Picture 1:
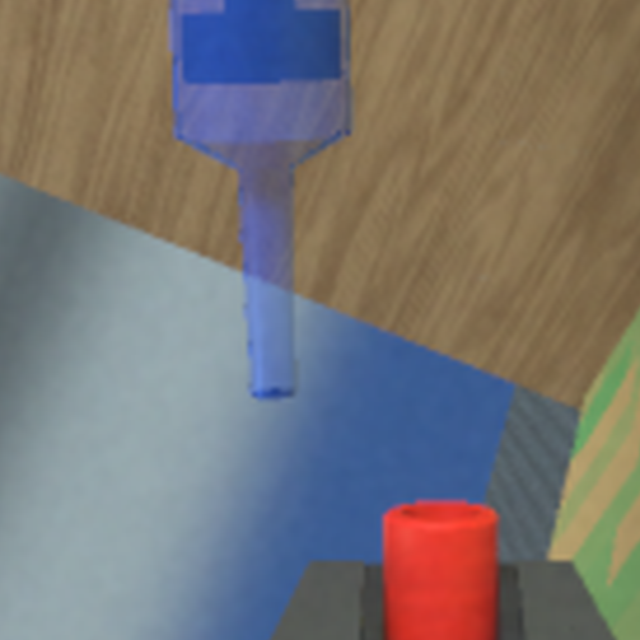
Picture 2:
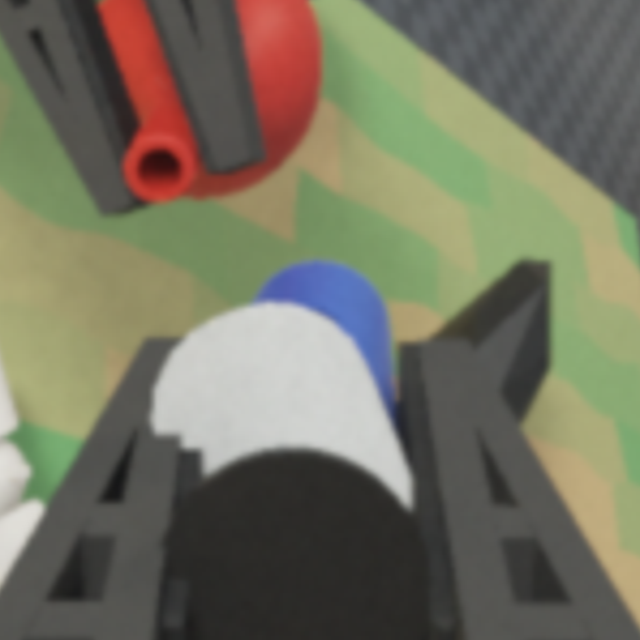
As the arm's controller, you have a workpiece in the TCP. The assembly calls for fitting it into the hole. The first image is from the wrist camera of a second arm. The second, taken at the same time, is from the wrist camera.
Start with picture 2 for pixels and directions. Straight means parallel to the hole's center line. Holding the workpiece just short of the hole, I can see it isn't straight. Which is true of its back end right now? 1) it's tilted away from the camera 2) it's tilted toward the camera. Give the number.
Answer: 2
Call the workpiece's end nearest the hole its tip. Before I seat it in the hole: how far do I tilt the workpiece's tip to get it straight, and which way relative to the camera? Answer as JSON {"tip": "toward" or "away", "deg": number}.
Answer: {"tip": "toward", "deg": 5}
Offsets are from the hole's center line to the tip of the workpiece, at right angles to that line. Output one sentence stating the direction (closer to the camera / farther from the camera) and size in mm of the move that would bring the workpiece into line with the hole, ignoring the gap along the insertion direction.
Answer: Move it 8.0 mm closer to the camera.
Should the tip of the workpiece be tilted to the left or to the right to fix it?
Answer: The tip should be tilted to the left.
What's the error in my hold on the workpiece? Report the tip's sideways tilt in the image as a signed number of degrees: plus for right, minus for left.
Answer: 2°
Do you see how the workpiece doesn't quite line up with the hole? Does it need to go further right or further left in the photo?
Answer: It needs to go further left.
